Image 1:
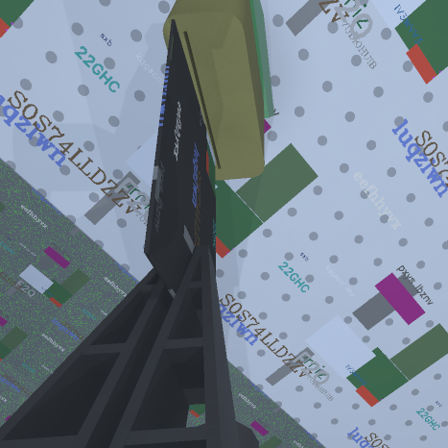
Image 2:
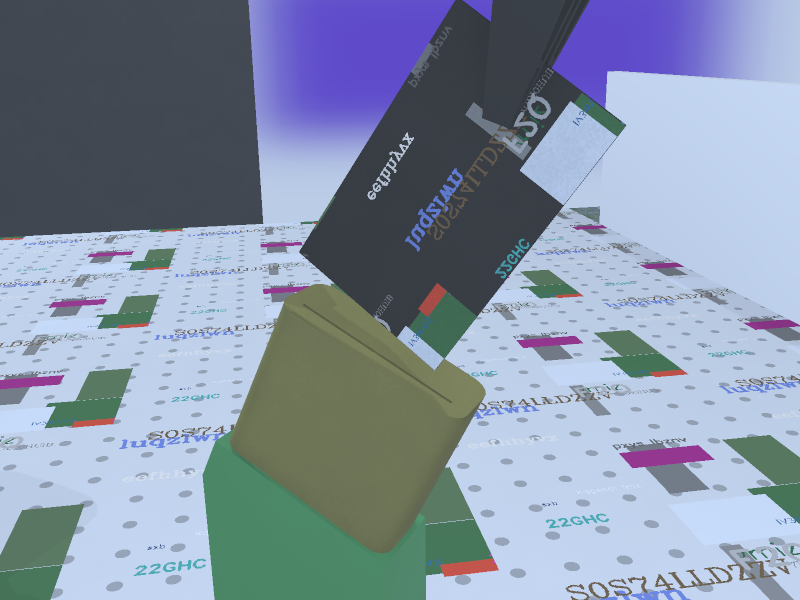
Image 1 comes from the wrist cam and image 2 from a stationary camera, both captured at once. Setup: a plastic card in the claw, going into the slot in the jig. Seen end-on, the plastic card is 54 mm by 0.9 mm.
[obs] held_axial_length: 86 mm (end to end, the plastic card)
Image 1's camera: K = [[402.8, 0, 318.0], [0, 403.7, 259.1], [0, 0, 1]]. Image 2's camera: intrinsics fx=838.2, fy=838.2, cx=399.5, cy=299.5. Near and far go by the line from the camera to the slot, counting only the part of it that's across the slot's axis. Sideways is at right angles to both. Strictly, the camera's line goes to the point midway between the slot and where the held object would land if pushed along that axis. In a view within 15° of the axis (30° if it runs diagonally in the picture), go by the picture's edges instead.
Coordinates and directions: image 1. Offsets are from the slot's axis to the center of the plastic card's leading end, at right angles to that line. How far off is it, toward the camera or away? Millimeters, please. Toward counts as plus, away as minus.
+7.5 mm
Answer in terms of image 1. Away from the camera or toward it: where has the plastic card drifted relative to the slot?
Toward it
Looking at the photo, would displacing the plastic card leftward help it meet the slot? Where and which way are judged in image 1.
No
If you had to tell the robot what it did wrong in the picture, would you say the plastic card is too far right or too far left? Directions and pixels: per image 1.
I'd say it's too far left.
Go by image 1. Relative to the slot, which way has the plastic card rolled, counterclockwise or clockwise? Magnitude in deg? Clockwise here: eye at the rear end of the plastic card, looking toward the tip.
clockwise, 0.1 degrees
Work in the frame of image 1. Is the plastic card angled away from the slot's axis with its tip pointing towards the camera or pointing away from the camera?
towards
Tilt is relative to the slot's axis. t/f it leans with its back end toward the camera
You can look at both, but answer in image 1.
false
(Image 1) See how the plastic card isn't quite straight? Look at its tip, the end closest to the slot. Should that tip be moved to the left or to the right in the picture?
Right
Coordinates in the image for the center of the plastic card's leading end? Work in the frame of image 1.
[196, 100]
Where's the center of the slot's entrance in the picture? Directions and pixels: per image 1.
[204, 108]
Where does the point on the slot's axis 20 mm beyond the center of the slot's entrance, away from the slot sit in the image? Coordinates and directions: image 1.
[199, 135]
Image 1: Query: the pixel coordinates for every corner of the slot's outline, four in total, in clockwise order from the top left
[184, 35], [187, 34], [220, 166], [217, 166]
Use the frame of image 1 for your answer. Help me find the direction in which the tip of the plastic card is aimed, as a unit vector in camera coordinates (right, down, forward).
[-0.15, -0.82, 0.56]
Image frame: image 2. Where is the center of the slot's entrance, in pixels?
[375, 352]
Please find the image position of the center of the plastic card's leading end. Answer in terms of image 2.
[365, 310]
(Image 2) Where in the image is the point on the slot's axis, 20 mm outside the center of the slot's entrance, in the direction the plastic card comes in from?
[401, 297]
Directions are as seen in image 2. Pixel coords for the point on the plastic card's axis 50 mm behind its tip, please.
[460, 174]
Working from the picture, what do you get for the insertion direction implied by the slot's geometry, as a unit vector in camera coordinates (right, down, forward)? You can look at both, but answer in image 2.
[-0.38, 0.81, 0.45]
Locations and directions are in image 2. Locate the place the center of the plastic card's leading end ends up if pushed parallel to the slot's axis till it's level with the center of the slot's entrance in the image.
[353, 337]
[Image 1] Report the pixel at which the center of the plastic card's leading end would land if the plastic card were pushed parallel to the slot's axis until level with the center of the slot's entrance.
[199, 87]
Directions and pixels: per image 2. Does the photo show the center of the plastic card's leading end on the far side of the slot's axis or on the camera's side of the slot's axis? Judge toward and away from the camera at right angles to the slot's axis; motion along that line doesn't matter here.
far side
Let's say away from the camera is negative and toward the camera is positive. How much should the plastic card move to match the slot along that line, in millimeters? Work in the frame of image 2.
+2.6 mm
